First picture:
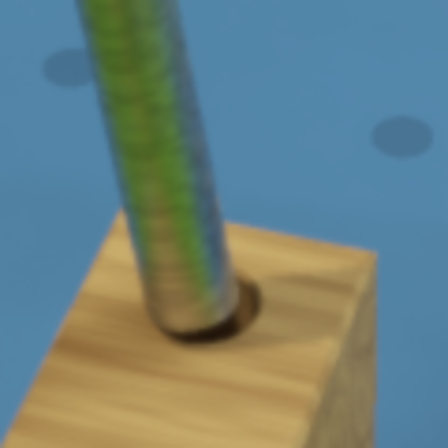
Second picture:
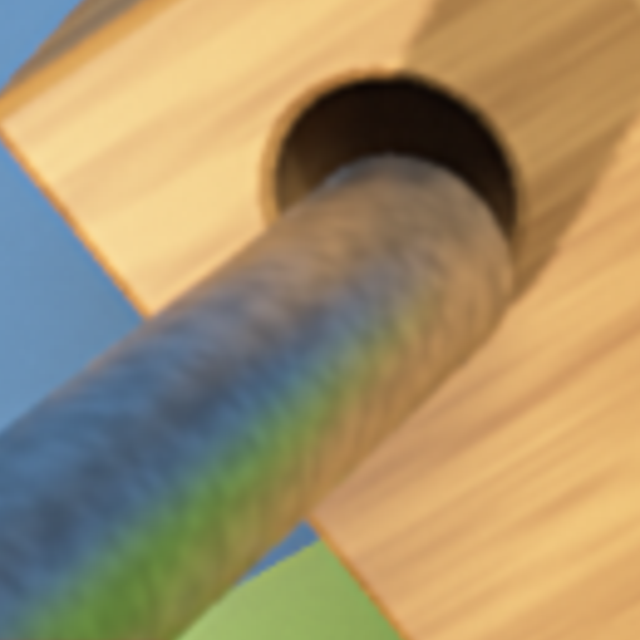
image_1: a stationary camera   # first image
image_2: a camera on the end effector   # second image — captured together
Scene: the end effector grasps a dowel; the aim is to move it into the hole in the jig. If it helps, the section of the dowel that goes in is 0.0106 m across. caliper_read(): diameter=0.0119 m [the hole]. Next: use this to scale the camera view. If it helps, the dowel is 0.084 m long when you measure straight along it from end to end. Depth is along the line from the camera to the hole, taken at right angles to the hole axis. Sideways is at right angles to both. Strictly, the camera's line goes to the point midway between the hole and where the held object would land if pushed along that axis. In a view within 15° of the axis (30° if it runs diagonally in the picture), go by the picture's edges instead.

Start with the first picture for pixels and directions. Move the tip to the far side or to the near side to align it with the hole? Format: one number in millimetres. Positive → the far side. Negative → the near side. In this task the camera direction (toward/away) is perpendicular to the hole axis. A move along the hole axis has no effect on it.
2.1

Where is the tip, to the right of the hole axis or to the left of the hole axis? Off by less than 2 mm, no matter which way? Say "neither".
neither

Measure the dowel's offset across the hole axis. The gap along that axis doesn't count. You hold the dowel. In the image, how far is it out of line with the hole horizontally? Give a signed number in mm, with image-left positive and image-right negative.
+1.3 mm

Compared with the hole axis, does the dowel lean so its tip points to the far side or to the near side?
near side

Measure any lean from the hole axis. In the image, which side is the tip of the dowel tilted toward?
Right

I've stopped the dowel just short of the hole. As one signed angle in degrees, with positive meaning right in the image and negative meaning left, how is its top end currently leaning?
-7°

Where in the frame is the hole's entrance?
[204, 302]

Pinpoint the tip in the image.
[192, 302]

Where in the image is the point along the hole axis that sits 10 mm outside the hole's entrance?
[201, 238]

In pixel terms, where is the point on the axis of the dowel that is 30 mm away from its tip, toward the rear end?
[142, 74]

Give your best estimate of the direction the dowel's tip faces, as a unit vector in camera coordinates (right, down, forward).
[0.15, 0.84, 0.52]

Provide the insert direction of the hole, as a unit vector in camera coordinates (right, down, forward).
[0.01, 0.75, 0.66]

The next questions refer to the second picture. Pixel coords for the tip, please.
[408, 262]

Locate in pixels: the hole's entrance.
[393, 200]

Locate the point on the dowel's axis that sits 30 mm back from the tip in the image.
[123, 507]

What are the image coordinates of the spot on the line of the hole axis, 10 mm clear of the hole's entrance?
[355, 272]

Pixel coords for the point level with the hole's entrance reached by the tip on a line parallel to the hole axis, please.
[416, 247]

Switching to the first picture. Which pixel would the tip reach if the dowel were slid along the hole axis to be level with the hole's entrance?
[193, 316]

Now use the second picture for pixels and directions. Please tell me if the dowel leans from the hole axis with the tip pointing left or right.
right

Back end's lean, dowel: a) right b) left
b
